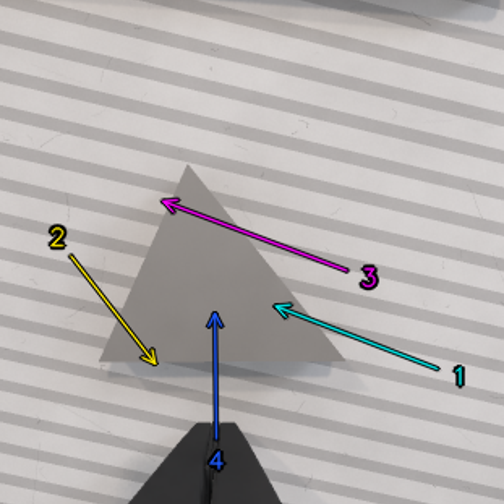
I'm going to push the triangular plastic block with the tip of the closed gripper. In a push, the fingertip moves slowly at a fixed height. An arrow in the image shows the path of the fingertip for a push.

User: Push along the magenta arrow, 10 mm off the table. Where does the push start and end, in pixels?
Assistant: From (346, 270) to (163, 201)

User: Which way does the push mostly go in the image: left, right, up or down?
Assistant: left

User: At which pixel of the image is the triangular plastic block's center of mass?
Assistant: (212, 294)

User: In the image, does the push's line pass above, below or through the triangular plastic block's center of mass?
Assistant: Above it

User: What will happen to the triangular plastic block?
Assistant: It slides, and turns counterclockwise by about 25° (seen from above).
